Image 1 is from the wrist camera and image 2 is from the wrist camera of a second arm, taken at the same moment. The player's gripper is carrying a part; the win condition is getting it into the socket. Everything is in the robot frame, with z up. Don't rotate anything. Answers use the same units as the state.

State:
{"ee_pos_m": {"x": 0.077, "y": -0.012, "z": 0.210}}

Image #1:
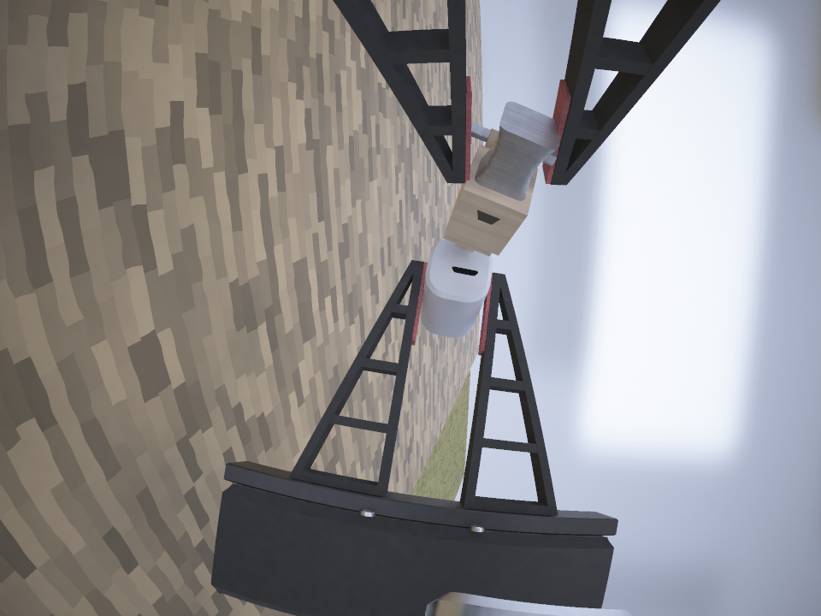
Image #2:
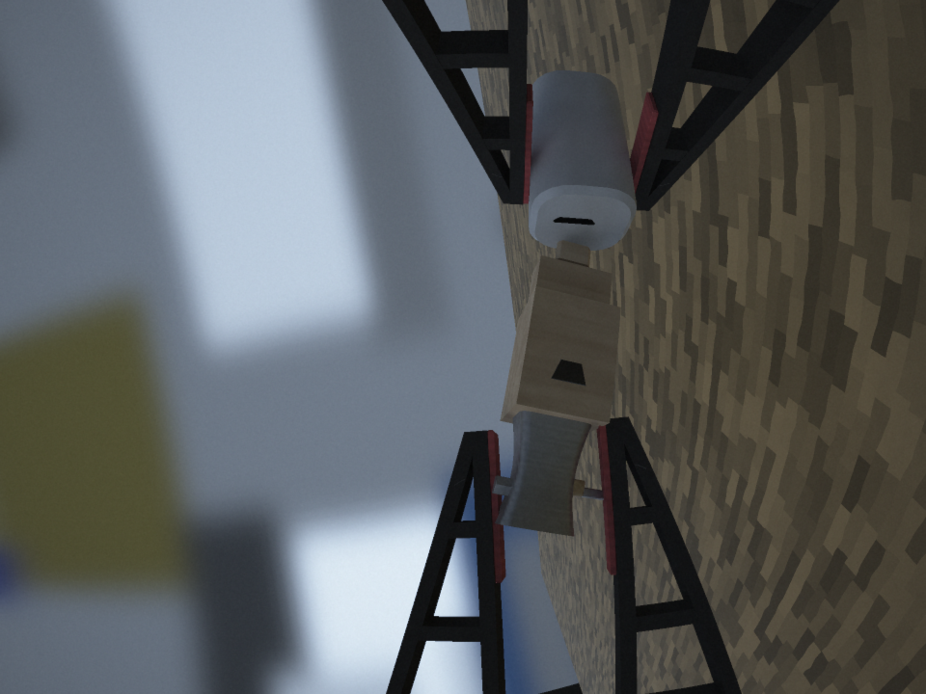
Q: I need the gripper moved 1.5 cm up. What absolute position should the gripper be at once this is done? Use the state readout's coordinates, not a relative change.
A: {"x": 0.077, "y": -0.012, "z": 0.225}
